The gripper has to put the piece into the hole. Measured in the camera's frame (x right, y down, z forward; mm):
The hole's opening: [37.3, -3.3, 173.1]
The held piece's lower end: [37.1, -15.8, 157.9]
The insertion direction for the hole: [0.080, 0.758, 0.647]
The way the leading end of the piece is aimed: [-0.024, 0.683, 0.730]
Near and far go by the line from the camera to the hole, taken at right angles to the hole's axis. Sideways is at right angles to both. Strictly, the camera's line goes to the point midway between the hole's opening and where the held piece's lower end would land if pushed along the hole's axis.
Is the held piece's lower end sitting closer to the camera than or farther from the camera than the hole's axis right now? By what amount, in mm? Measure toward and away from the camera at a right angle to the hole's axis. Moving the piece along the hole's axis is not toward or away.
3.1 mm closer

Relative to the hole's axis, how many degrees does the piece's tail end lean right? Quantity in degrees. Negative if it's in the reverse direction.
7

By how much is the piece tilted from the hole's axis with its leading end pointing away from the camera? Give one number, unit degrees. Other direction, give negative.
5
